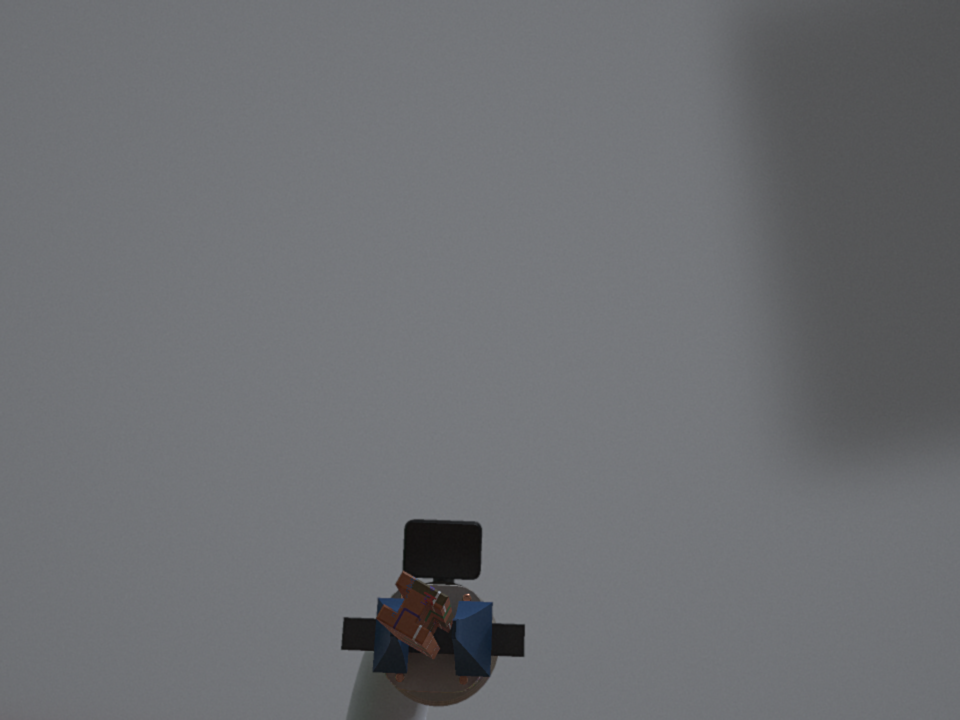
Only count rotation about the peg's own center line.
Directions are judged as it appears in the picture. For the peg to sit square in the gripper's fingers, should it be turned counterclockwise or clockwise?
counterclockwise
